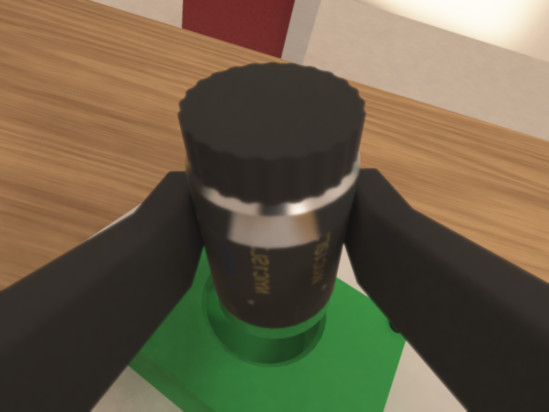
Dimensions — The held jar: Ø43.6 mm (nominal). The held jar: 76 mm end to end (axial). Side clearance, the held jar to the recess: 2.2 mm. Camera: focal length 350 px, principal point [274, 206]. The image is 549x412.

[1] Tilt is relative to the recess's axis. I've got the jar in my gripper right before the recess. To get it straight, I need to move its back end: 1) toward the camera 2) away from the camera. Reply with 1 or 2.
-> 2

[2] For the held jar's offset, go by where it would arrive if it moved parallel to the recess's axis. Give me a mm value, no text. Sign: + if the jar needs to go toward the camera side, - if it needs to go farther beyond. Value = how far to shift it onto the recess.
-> -1

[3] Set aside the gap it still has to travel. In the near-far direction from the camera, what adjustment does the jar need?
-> Move it farther from the camera.

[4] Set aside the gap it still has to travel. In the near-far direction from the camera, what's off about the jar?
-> It's too near the camera.

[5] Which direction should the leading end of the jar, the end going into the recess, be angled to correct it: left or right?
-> left
